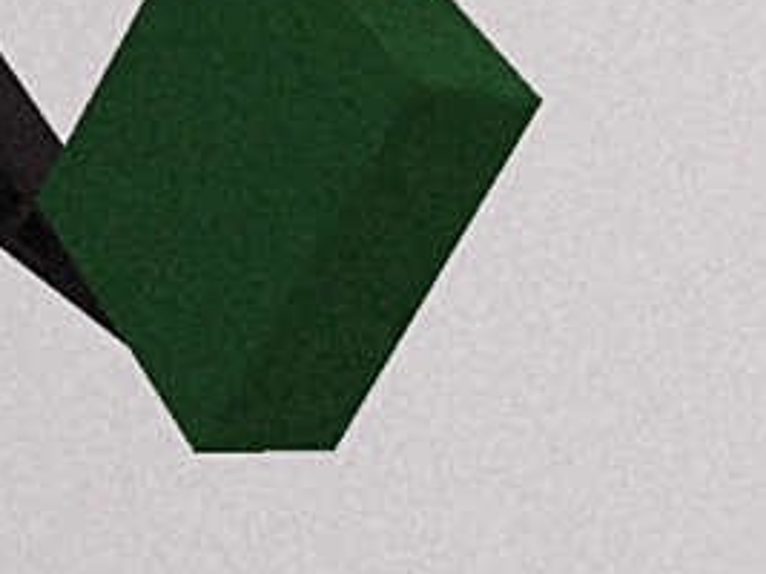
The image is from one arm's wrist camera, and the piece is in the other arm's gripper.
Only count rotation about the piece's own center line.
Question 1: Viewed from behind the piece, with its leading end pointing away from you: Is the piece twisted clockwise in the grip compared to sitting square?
yes

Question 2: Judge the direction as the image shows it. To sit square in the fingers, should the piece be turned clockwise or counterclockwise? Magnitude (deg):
clockwise, 3 degrees
